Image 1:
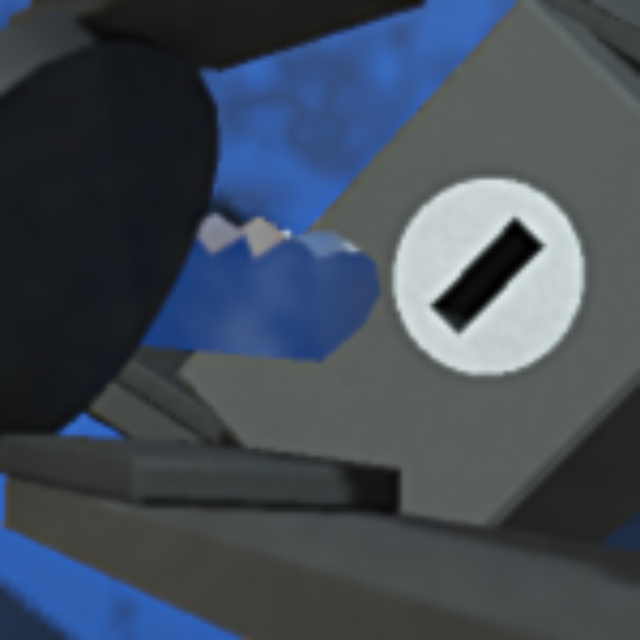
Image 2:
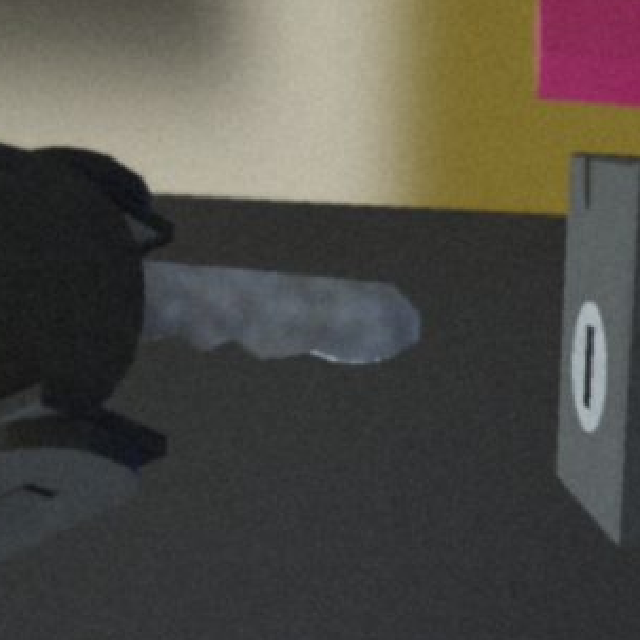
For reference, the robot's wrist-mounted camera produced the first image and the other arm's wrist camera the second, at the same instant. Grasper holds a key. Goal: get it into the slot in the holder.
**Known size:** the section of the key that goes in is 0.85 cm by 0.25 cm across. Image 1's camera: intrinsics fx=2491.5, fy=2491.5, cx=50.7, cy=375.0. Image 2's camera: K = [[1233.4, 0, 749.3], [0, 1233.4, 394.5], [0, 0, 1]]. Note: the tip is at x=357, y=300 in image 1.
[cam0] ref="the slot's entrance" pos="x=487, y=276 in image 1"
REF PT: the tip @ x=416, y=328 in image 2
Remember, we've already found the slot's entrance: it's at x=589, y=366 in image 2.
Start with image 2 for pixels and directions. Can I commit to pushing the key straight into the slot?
Not yet. Swing the key's tail end 3.6° toward the bottom of the picture and 6.6° to the far side, pivoting on its tip. Twist it 13.8° clockwise, as seen from its tail end. Move the key 4 mm toward the bottom of the picture and 1 mm to the far side. Then slide it straight in.
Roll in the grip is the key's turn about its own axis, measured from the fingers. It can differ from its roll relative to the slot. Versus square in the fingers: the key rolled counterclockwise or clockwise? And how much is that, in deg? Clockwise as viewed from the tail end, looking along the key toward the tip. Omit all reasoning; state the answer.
28.3° clockwise
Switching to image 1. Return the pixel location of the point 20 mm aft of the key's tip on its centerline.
x=204, y=279
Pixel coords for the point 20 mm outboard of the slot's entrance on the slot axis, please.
x=395, y=257
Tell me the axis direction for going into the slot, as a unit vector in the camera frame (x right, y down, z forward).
[0.46, 0.03, 0.89]
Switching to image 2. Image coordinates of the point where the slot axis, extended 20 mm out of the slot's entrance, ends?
x=404, y=366
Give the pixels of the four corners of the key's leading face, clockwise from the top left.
x=414, y=317, x=420, y=315, x=419, y=339, x=413, y=341
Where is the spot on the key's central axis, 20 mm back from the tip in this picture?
x=210, y=312
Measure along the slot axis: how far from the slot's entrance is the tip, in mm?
19 mm
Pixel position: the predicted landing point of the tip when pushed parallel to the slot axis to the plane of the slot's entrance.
x=591, y=330
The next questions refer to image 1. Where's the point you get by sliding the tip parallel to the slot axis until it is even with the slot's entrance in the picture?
x=446, y=314
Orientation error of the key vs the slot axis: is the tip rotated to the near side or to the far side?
near side
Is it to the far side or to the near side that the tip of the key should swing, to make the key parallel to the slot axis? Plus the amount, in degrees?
7.5° to the far side
